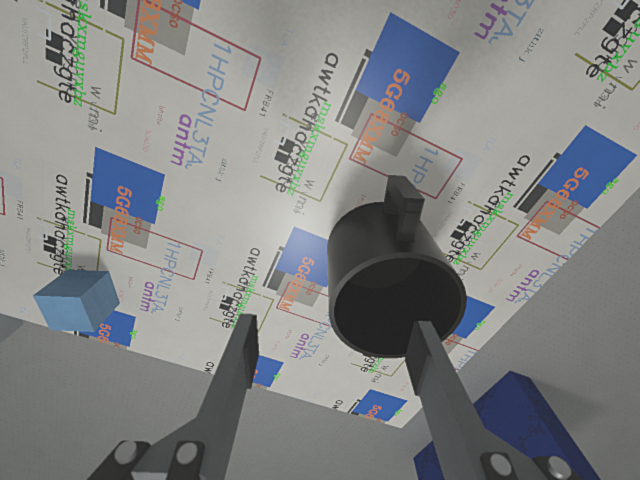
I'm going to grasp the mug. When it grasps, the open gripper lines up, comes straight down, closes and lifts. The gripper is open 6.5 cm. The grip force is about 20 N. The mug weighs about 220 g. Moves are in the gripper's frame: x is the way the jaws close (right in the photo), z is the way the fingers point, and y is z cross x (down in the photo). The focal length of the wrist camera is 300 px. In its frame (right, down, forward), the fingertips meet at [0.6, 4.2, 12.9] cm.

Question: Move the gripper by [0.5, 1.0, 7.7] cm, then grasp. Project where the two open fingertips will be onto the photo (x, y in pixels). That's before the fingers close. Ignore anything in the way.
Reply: [288, 259] and [384, 264]

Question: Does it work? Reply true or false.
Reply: true
